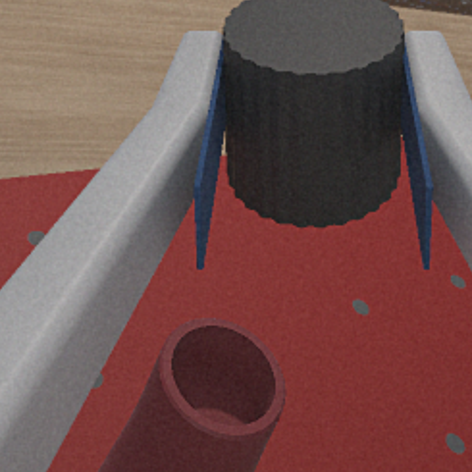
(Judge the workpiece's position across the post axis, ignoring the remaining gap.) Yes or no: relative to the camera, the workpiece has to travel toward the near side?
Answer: Yes

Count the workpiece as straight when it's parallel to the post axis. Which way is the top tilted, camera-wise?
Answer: Toward the camera.

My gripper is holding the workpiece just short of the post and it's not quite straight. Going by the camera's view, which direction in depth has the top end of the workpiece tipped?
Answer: Toward the camera

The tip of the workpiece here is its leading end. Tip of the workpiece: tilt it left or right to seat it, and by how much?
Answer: Left by 20°

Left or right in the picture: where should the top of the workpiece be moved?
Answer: Right

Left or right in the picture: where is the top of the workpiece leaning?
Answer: Left
